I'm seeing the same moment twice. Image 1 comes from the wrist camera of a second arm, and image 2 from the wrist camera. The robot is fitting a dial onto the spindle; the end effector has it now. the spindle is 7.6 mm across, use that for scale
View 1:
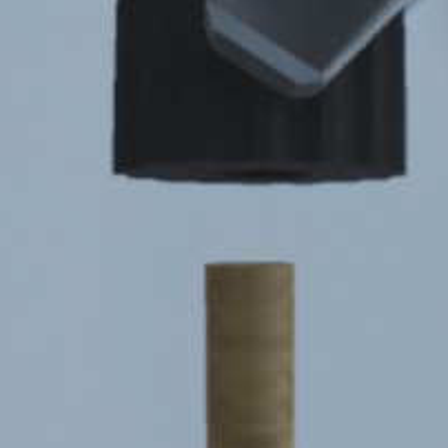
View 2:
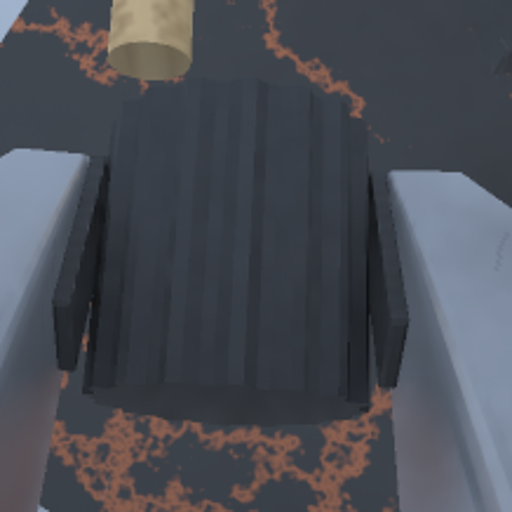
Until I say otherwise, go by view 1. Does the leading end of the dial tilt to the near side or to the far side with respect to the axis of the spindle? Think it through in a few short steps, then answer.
If it were straight, the dial would be seen about 93° from end-on
It's seen about 95° from end-on
Its back end leans 95 - 93 = 2° to the far side, so its leading end points to the near side
=> near side
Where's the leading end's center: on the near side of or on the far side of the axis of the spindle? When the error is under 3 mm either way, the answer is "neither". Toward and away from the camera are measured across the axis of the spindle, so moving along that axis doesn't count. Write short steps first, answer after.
View 1: leading end at (259, 174), spindle at (249, 263)
View 2: leading end at (240, 134), spindle at (148, 61)
Let g be the gap along the axis, d the offset away from view 1's camera, and s the offset to the right in view 1
s ≈ 0.8 mm
In view 1 it looks 6.7 mm out along the axis: 1.0 g + 0.04 d = 6.7
In view 2 it looks 8.3 mm across the axis (right is positive): -1.0 d - 0.02 s = 8.3
Solving: g = 7.0 mm, d = -8.3 mm
=> near side
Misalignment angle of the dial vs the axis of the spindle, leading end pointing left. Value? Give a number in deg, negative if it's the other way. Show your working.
Leading end at (259, 174)
10 mm back along its center line: (260, 44)
If it were straight, that would be at (259, 43)
The difference has a component of 0.8 px right
At about 13.13 px/mm, that's 0.8 / 13.13 = 0.1 mm
Its back end leans asin(0.1 / 10) = 1° that way, so its leading end points left
=> 1
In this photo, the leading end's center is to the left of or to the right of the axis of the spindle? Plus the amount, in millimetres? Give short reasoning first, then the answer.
Leading end at (259, 174), spindle at (249, 263)
Gap along the axis ≈ 7.1 mm
Pushed straight on, it lands at (260, 268)
Its miss has a component of 10.5 px right
Scale that way ≈ 12.57 px/mm
Offset = 10.5 / 12.57 = 0.8 mm
=> right, 0.8 mm
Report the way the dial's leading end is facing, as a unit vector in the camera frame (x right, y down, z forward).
[0.00, 1.00, -0.03]
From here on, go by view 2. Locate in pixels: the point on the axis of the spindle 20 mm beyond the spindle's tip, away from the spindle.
(135, 274)
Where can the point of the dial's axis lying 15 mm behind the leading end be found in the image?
(231, 300)
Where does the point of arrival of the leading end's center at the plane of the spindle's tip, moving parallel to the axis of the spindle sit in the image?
(241, 63)
